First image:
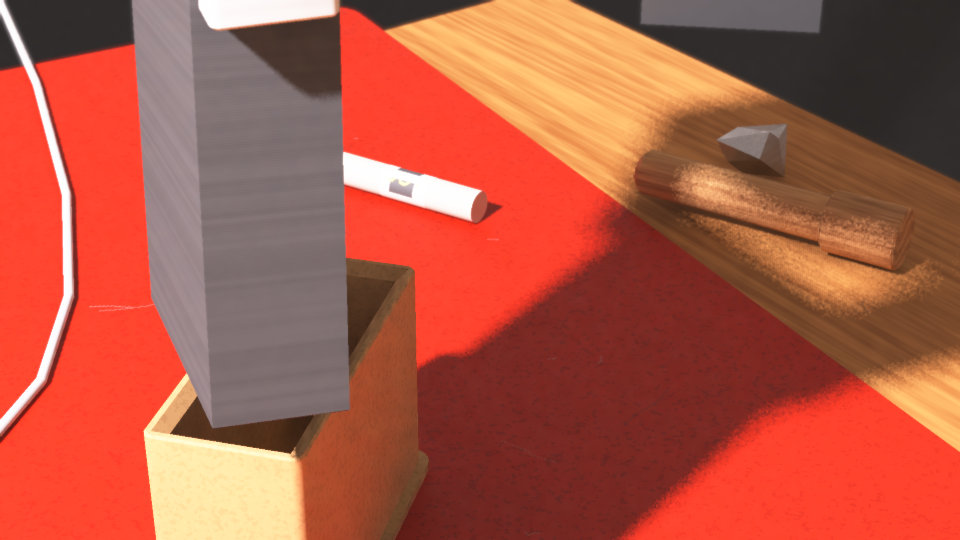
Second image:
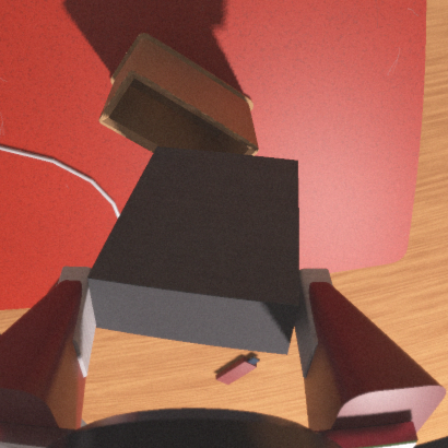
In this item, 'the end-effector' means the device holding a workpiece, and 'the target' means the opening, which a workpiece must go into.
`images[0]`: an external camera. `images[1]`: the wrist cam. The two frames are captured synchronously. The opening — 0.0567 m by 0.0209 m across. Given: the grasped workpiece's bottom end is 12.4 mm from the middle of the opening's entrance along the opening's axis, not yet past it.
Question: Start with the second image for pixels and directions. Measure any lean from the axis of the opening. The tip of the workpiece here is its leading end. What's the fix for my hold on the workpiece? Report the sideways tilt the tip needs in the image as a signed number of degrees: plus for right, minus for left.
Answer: -10°

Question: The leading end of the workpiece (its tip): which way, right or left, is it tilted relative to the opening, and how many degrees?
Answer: Right, 10°

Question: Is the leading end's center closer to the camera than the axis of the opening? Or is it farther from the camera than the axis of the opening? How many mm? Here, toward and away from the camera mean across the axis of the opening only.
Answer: farther, 12.0 mm

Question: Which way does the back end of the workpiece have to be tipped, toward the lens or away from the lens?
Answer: Away from the lens

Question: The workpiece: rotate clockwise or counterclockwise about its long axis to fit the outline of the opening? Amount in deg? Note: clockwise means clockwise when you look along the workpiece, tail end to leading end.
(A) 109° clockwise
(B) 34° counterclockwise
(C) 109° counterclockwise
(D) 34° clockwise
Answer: D

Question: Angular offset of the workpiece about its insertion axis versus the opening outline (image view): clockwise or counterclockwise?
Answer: counterclockwise

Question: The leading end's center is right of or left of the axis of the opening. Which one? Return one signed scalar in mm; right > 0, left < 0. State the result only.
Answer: +18.3

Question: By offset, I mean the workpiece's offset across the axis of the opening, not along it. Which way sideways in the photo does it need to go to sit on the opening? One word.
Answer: left

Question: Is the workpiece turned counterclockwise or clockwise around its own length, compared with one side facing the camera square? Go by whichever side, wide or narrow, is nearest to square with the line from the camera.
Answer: counterclockwise
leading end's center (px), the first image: [242, 350]
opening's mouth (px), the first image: [289, 343]
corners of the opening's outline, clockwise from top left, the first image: [289, 258], [395, 272], [289, 445], [167, 426]
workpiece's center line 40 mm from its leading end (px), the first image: [231, 106]
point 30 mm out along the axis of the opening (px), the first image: [279, 190]
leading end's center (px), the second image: [225, 174]
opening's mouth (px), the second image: [179, 134]
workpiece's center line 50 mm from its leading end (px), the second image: [206, 252]
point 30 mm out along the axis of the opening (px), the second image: [177, 174]
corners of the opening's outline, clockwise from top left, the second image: [133, 79], [249, 150], [220, 184], [107, 119]
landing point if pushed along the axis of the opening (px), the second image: [224, 159]
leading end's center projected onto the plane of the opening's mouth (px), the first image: [247, 414]

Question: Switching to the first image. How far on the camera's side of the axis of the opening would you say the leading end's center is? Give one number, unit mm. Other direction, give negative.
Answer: +20.5

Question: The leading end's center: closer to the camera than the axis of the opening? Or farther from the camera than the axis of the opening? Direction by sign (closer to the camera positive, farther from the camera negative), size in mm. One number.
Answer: +20.5

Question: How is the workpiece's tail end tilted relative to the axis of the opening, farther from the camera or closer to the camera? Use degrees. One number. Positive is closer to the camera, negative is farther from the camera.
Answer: -10

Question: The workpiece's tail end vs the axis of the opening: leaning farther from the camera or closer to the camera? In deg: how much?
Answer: farther, 10°
